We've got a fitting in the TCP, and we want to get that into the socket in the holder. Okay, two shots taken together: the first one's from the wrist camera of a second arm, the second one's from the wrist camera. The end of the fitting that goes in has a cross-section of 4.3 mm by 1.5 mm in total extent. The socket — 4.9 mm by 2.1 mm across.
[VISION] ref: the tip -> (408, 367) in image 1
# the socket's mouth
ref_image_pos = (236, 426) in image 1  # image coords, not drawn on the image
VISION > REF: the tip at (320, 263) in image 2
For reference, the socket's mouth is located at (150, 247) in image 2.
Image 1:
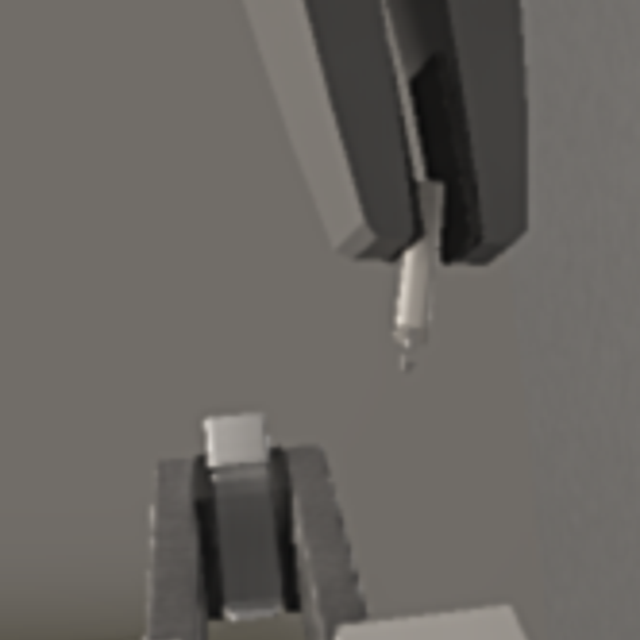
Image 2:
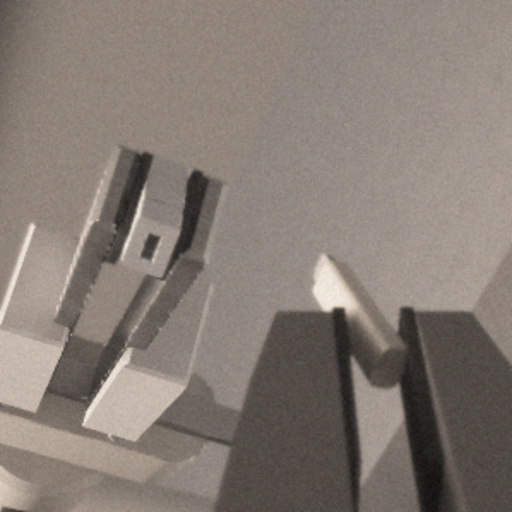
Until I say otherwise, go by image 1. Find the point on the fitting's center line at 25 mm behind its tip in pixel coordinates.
(425, 212)
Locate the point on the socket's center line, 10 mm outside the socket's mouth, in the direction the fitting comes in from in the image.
(228, 351)
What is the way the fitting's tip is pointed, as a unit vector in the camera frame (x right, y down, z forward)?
[-0.22, 0.87, -0.45]
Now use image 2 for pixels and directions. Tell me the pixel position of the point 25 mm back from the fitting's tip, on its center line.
(380, 354)
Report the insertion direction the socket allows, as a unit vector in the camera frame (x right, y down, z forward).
[0.00, -0.56, 0.83]
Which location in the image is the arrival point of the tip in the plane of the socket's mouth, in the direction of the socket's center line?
(318, 233)
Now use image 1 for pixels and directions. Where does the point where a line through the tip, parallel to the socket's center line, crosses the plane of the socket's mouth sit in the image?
(417, 430)
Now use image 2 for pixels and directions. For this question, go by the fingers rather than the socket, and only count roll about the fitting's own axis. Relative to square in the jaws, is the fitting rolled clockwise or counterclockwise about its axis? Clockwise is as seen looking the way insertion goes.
Clockwise
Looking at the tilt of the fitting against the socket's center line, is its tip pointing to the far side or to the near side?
Far side
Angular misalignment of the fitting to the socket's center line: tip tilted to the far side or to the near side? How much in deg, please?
Far side, 1.8 degrees
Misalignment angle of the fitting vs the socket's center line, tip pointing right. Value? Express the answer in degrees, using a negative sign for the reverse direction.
-16.6
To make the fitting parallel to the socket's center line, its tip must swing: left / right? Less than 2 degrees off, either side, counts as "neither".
Right
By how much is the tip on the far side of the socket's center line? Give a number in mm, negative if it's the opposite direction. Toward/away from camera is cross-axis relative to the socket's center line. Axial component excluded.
-4.7
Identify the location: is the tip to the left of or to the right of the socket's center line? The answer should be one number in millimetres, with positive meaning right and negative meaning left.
27.3
